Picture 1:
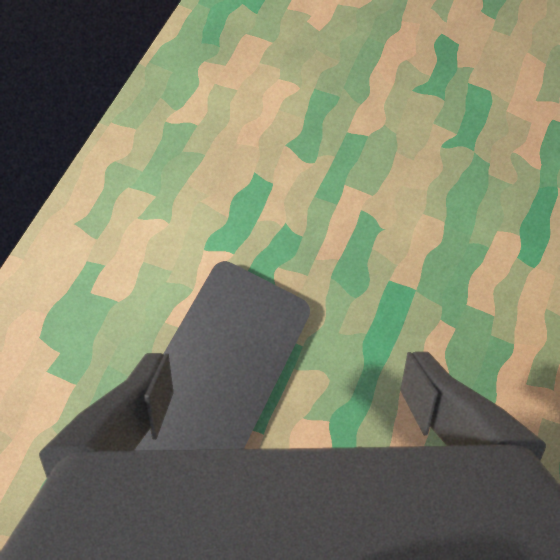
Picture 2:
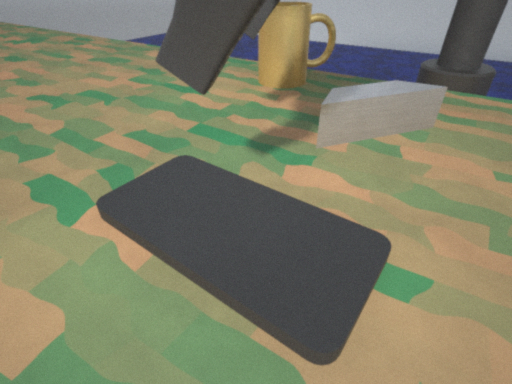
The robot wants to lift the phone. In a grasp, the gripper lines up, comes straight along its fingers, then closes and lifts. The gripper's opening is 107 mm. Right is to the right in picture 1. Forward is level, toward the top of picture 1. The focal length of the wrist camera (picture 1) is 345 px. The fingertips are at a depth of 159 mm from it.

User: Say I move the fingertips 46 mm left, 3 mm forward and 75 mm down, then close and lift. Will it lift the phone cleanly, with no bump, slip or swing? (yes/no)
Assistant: no

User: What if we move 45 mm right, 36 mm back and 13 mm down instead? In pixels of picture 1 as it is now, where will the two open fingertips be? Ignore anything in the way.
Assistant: [270, 450] and [491, 447]

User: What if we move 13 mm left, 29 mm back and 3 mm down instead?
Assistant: [139, 440] and [378, 437]
